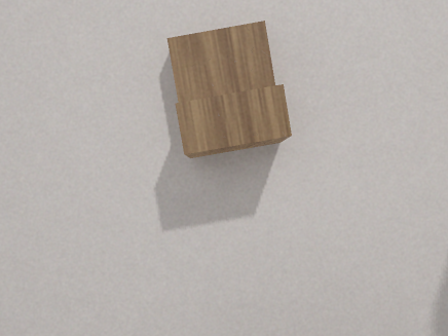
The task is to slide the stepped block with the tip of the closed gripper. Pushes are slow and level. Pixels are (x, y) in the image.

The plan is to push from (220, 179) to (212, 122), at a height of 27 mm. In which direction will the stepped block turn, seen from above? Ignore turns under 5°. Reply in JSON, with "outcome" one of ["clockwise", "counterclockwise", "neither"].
{"outcome": "clockwise"}
